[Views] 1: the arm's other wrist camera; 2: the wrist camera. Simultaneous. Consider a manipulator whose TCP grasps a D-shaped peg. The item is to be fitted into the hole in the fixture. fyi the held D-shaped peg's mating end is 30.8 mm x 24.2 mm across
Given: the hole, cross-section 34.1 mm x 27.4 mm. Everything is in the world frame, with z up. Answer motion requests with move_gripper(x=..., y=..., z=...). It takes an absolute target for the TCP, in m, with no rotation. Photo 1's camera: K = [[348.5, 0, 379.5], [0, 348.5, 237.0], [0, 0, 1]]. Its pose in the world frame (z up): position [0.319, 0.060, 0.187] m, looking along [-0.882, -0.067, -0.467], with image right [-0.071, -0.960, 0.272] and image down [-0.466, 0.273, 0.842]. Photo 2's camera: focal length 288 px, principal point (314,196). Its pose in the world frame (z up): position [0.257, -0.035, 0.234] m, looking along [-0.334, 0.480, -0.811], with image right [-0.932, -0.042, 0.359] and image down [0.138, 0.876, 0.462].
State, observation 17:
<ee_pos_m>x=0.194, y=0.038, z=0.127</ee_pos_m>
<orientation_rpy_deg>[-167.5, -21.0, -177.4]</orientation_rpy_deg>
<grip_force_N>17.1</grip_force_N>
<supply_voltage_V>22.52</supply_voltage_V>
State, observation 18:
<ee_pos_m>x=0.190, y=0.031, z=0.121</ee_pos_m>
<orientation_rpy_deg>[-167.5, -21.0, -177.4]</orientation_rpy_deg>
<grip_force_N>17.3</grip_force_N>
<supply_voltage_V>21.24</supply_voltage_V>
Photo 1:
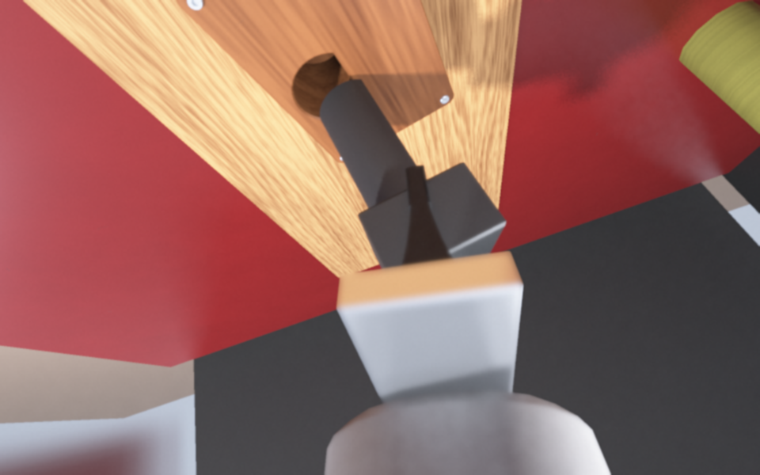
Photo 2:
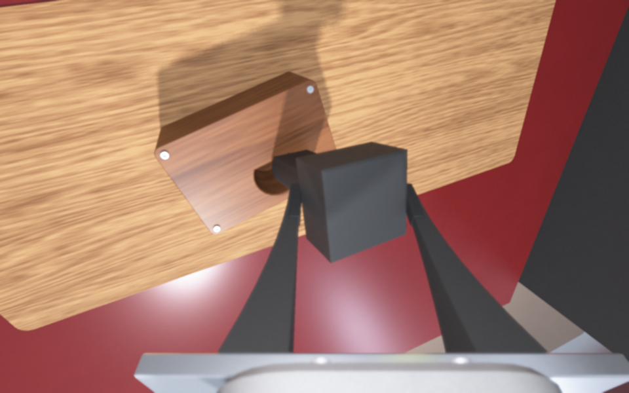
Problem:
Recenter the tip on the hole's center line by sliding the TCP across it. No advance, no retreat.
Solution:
move_gripper(x=0.200, y=0.038, z=0.121)
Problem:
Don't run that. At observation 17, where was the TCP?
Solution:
x=0.194, y=0.038, z=0.127
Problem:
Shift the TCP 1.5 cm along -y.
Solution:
move_gripper(x=0.190, y=0.016, z=0.121)
